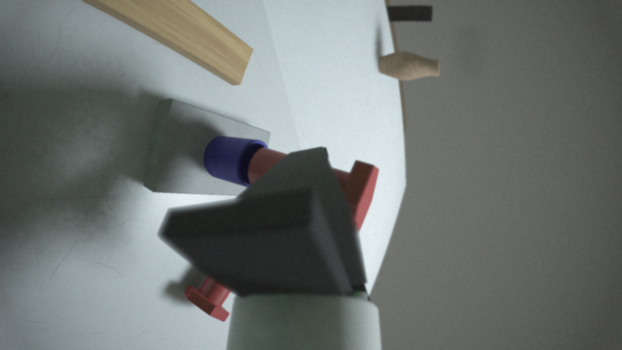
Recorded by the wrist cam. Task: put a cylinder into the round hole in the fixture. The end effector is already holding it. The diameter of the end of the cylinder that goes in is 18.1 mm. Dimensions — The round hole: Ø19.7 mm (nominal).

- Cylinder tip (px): [261, 167]
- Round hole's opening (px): [255, 164]
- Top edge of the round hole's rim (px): [260, 143]
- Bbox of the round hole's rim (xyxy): [240, 143, 269, 184]
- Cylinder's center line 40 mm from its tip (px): [343, 195]
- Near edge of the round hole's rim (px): [240, 161]
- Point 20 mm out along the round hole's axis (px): [290, 171]
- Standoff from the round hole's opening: 3.9 mm
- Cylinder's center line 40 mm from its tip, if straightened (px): [342, 183]
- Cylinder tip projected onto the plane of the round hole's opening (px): [255, 165]
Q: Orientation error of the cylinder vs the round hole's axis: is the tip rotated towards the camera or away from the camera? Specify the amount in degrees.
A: Towards, 7°
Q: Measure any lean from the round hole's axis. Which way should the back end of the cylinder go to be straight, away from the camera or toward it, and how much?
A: Toward the camera, 7 degrees.
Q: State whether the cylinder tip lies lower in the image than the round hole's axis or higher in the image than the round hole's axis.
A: Lower
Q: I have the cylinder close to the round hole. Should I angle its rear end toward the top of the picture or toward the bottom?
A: Top
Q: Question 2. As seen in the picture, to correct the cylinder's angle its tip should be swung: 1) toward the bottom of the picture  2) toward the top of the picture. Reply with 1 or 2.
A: 1
